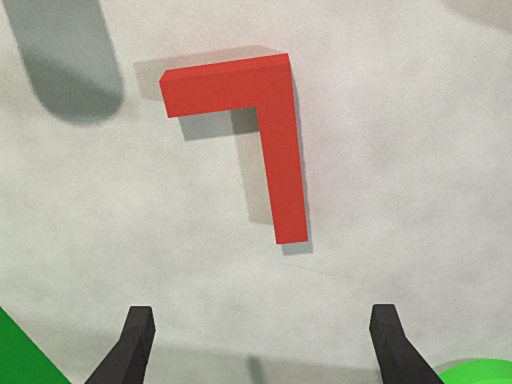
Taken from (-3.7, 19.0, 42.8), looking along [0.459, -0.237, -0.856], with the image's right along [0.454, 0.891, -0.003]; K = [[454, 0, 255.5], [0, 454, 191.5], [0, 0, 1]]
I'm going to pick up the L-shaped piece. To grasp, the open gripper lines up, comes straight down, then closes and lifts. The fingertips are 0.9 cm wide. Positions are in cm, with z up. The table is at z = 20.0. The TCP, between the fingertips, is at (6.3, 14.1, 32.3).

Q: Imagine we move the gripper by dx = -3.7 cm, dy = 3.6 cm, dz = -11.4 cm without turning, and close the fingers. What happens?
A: A finger hits the L-shaped piece on the way in.

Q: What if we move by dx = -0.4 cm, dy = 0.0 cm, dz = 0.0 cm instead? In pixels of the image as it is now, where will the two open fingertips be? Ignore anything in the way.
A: (147, 310) and (366, 309)
